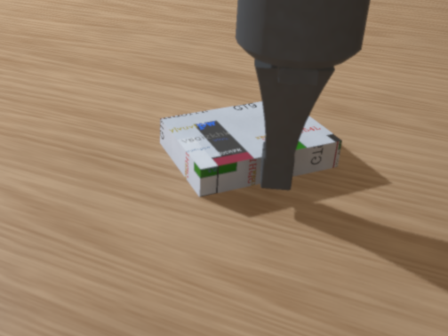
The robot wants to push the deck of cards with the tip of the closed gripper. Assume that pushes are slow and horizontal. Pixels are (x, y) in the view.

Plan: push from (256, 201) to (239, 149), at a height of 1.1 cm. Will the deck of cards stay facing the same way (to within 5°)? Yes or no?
No
